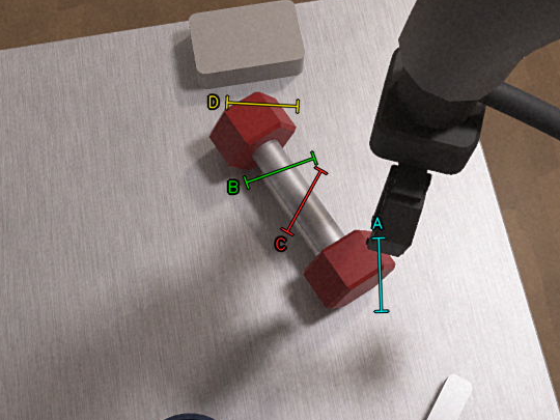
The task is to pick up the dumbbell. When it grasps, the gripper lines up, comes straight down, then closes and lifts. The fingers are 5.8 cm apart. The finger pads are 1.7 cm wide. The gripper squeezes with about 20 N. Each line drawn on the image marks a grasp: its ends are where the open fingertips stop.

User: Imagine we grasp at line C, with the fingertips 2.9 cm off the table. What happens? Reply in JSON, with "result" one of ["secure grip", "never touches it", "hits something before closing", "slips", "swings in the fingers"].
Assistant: {"result": "slips"}
